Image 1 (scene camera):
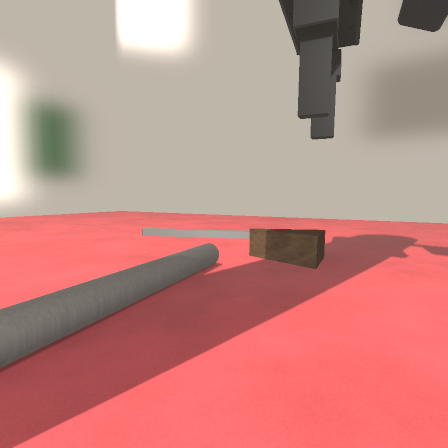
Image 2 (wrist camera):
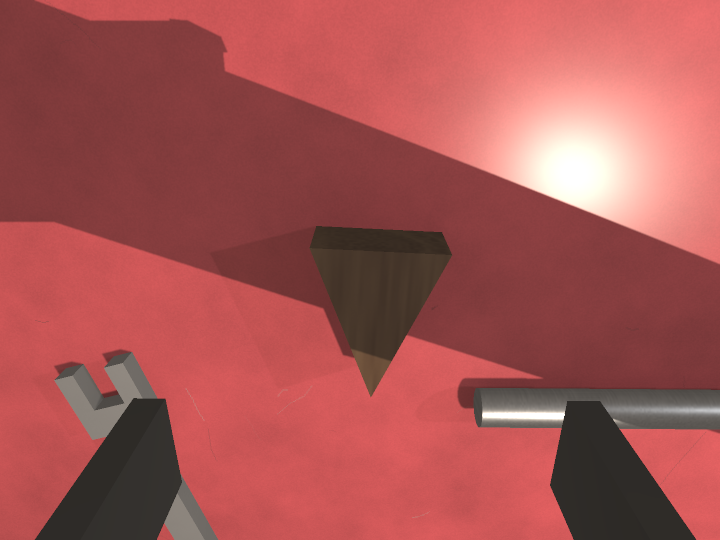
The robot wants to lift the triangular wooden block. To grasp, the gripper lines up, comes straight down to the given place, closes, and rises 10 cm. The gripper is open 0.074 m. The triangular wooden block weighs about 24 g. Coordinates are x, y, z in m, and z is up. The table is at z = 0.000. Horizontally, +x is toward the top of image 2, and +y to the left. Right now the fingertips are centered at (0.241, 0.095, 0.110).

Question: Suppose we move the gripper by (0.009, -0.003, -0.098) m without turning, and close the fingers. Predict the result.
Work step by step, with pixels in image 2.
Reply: Open fingertips: (275, 232) and (471, 232)
Their height above the table: 0.012 m
Way in: clear.
The fingers overlap it by 0.014 m from their tips.
Width at the pads: 0.050 m
Once gripped, the pads press on it head-on.
Weight: about 24 g
Center of mass: (376, 290), 0.019 m horizontally from the middle of where it's gripped
The pads can hold that.
Answer: It's held firmly, and lifts cleanly.
